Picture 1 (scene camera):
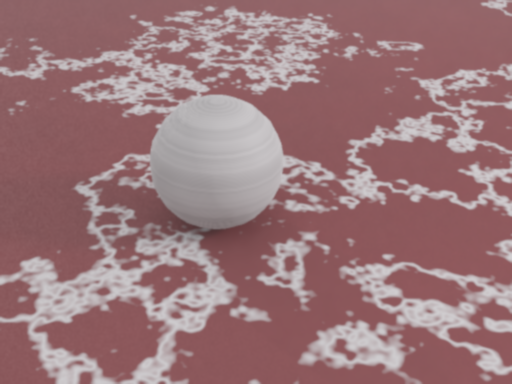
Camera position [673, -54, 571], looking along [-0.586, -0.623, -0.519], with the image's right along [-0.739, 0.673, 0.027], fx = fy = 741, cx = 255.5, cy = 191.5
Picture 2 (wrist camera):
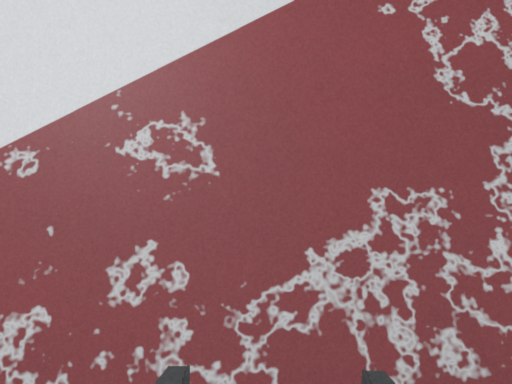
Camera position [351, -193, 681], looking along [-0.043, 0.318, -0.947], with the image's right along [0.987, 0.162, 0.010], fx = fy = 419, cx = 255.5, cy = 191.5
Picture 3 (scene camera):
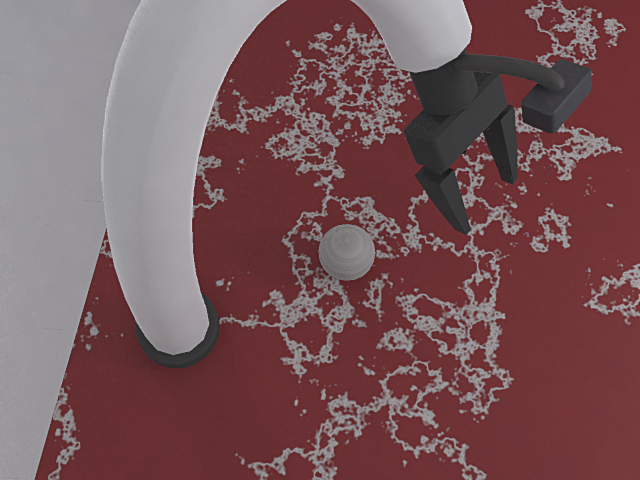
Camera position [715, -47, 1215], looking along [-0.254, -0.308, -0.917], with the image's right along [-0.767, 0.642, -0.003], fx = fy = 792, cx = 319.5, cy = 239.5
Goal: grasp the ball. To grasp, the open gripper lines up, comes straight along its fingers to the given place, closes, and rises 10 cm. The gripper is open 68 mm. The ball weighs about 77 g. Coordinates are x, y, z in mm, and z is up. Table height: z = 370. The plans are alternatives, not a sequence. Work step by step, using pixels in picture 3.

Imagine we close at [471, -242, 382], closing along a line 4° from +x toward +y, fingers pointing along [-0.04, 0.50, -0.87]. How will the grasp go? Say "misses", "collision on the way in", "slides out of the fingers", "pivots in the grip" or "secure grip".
Open fingertips: [356, 306] and [398, 266]
Their height above the table: 12 mm
Way in: clear.
The fingers overlap it by 60 mm from their tips.
They meet a corner or a slope.
That's too steep for friction to hold.
Answer: slides out of the fingers

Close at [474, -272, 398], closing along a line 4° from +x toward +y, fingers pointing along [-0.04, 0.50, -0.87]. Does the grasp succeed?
Open fingertips: [337, 284] and [379, 244]
Their height above the table: 28 mm
Way in: clear.
The fingers overlap it by 43 mm from their tips.
Width at the pads: 60 mm
Once gripped, the pads press on it about 20° from head-on.
Weight: about 77 g
Center of mass: [346, 252]
The pads can hold that.
Answer: Yes.

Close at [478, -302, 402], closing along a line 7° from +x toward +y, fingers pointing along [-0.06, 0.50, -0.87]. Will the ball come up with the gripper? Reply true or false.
Open fingertips: [317, 266] and [358, 225]
Their height above the table: 32 mm
Way in: clear.
The fingers overlap it by 25 mm from their tips.
Width at the pads: 60 mm
Once gripped, the pads press on it about 15° from head-on.
Weight: about 77 g
Center of mass: [346, 252]
The pads can hold that.
Answer: true
